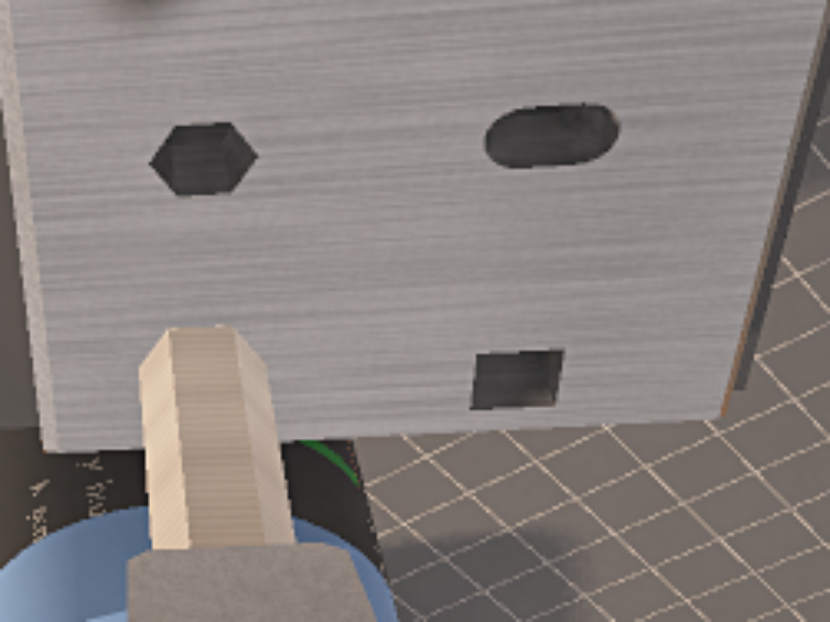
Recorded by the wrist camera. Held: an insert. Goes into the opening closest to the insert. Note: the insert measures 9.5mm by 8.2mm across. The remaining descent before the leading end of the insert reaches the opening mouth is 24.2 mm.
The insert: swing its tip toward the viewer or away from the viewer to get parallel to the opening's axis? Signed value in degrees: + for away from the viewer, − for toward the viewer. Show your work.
Tip at (201, 360)
10 mm back along its center line: (214, 470)
If it were straight, that would be at (218, 473)
The difference has a component of 3.0 px toward the viewer
At about 9.08 px/mm, that's 3.0 / 9.08 = 0.3 mm
Its rear end leans asin(0.3 / 10) = 2° that way, so its tip points away from the viewer
Answer: -2
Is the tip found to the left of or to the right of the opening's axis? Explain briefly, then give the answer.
Tip at (201, 360), opening at (203, 160)
Gap along the axis ≈ 24.2 mm
Pushed straight in, it lands at (167, 147)
Its miss has a component of 33.5 px to the left
Scale that way ≈ 11.14 px/mm
Offset = 33.5 / 11.14 = 3.0 mm
Answer: Left
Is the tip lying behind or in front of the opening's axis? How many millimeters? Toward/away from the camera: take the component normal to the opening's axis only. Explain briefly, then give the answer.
Tip at (201, 360), opening at (203, 160)
Gap along the axis ≈ 24.2 mm
Pushed straight in, it lands at (167, 147)
Its miss has a component of 17.4 px toward the viewer
Scale that way ≈ 8.31 px/mm
Offset = 17.4 / 8.31 = 2.1 mm
Answer: In front, 2.1 mm
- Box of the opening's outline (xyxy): [151, 122, 255, 196]
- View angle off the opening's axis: 43°
